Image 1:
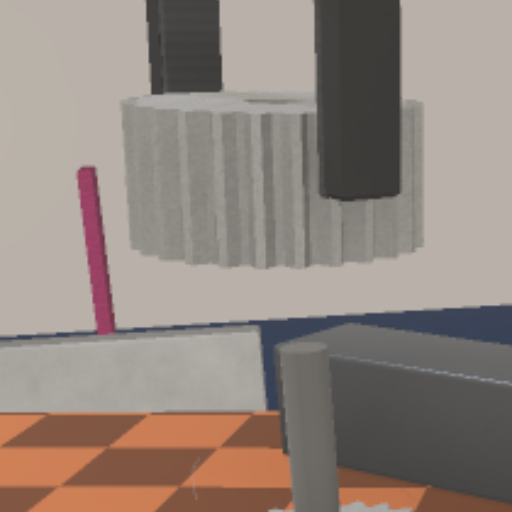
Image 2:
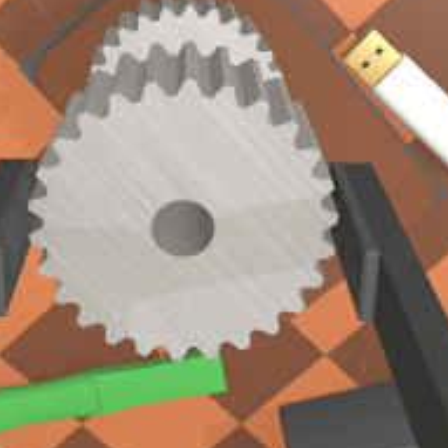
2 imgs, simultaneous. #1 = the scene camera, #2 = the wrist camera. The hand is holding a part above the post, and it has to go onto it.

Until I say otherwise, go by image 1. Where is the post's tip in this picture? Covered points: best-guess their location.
(303, 347)
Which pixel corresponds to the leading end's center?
(279, 241)
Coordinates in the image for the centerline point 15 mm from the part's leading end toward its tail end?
(276, 154)
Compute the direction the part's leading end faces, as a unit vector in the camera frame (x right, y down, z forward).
[-0.02, 0.95, 0.31]
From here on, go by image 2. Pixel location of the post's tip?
(192, 159)
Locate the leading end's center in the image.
(183, 172)
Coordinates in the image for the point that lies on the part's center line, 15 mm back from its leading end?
(183, 206)
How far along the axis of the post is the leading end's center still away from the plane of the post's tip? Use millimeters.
20 mm
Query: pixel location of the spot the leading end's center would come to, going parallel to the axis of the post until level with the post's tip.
(180, 138)
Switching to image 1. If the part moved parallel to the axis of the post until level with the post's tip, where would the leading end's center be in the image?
(289, 354)
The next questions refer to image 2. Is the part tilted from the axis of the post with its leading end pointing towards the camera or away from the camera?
towards
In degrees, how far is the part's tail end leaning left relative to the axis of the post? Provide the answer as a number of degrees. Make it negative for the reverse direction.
+2
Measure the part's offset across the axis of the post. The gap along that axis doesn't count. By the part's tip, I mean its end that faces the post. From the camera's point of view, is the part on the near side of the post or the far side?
The near side.
